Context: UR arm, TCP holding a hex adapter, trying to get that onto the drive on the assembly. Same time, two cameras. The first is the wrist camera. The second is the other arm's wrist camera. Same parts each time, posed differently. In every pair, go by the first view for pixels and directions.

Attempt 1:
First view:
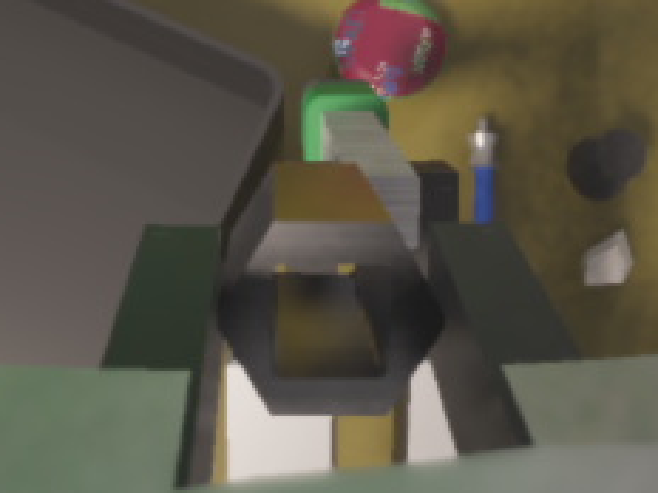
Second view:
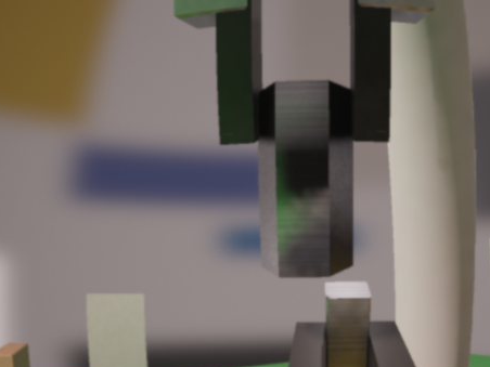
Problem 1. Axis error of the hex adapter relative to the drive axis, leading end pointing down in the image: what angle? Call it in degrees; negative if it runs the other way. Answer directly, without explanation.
4

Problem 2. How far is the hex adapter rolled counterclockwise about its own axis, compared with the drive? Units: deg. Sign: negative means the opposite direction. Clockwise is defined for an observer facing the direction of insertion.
-1

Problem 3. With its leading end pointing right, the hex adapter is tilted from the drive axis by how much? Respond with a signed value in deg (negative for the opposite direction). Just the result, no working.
0

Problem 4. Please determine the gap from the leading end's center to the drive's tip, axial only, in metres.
0.0074

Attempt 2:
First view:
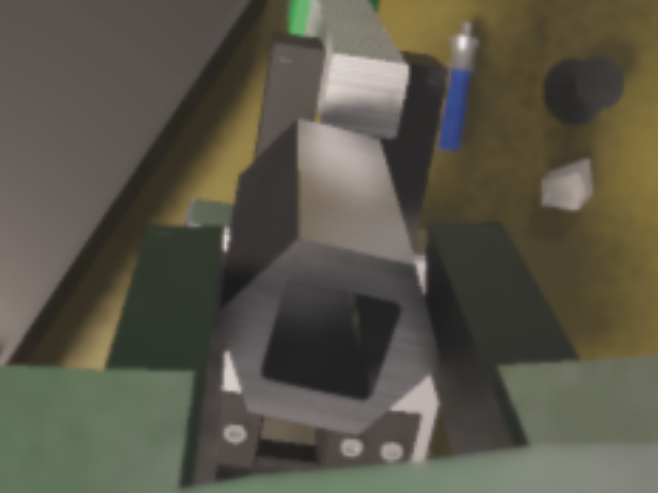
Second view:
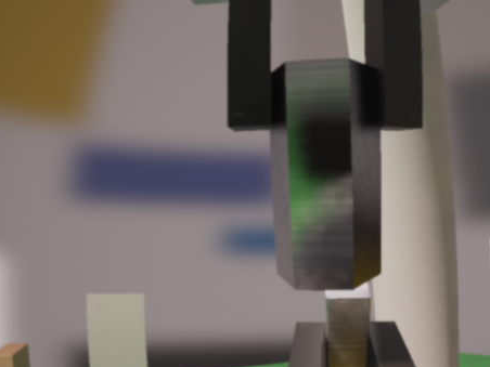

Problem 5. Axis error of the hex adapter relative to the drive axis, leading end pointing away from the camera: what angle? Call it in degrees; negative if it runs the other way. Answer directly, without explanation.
1

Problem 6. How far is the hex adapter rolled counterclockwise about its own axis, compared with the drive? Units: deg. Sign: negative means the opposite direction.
-6

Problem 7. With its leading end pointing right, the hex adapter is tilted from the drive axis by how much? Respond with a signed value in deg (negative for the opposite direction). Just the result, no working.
1

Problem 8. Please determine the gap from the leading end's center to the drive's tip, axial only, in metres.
0.0095

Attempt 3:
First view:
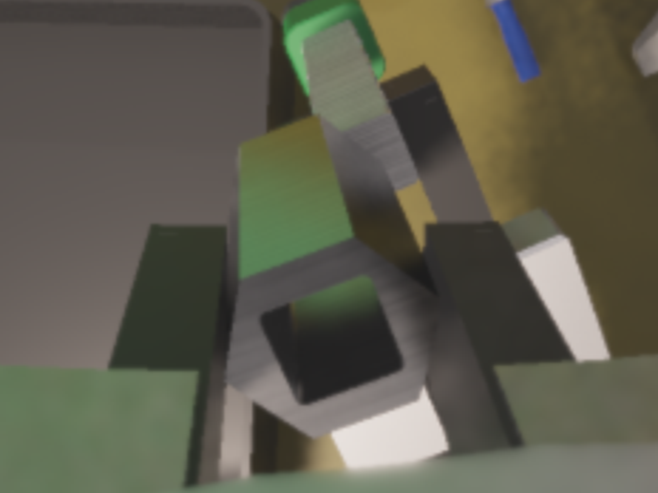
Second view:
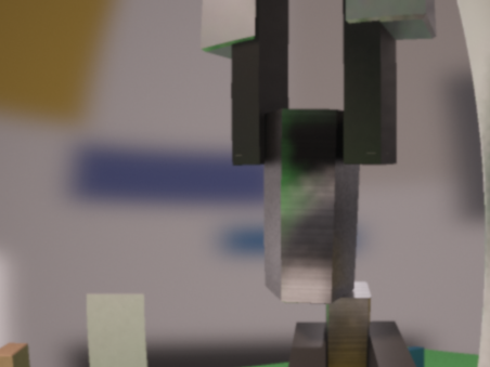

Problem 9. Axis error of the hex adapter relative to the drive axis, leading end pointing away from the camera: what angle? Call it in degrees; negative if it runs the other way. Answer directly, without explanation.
0

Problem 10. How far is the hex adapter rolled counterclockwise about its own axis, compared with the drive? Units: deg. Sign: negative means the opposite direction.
-2

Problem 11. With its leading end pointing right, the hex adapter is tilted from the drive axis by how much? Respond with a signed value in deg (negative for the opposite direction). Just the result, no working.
-2

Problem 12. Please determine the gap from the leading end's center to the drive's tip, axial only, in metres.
0.0005
